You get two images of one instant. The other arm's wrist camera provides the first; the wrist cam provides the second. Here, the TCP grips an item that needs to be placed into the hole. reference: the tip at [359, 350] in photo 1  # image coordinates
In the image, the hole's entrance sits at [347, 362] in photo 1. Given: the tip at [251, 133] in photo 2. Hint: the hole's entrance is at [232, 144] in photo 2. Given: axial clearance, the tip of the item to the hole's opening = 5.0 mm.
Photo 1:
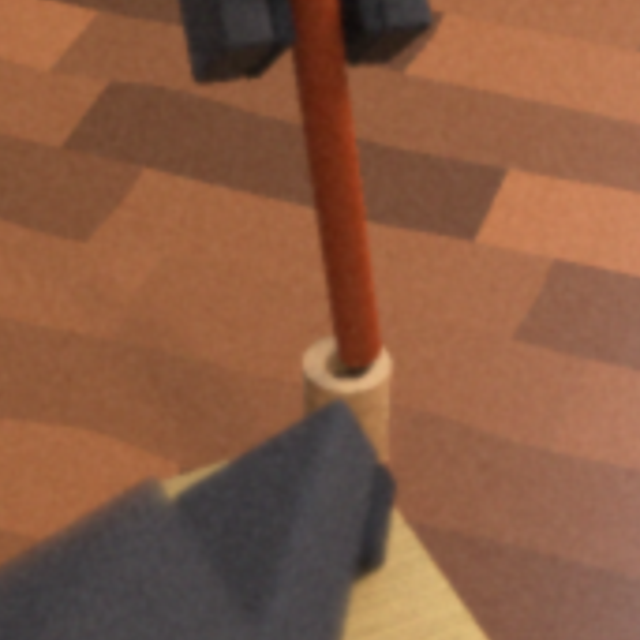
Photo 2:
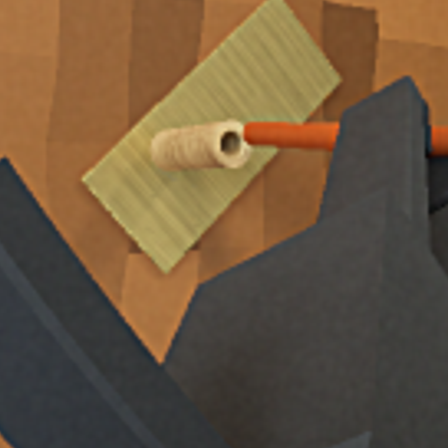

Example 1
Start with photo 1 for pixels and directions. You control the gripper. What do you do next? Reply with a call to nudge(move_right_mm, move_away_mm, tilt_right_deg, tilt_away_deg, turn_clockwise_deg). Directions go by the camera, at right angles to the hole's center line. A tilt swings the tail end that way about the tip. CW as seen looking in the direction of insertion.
nudge(-1.5, 3.2, 7, 5, 0)
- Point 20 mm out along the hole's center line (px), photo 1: [350, 243]
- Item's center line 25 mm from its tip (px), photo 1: [339, 207]
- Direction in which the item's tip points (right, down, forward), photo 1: [0.08, 0.64, 0.76]
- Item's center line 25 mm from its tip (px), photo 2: [321, 136]
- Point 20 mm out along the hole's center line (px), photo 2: [275, 139]
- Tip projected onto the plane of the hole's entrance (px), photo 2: [241, 134]
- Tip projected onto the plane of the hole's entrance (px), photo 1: [358, 379]
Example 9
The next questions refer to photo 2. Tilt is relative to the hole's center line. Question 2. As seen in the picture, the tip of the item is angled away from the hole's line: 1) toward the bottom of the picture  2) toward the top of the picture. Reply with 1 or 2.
2
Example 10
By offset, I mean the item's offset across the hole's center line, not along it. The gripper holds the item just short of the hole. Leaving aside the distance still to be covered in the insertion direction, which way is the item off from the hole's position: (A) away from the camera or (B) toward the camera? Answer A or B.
A
